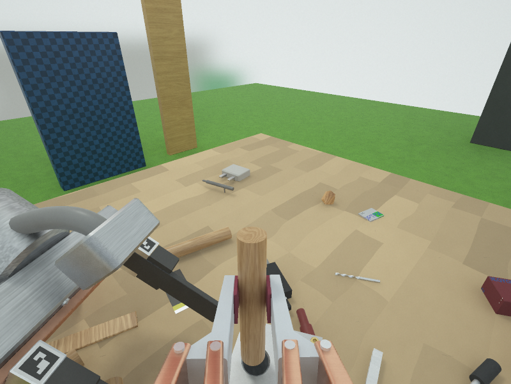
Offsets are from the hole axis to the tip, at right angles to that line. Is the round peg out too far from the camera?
Yes

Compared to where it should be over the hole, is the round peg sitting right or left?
left

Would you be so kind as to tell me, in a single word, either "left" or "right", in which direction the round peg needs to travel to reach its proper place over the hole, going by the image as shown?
right

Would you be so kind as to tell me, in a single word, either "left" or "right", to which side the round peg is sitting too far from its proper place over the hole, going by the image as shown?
left

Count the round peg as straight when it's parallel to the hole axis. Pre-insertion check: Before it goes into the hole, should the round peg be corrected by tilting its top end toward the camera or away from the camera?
Its top end should be tilted 6.2° toward the camera.

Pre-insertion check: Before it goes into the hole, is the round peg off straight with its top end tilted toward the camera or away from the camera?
Its top end is tilted 6.2° away from the camera.
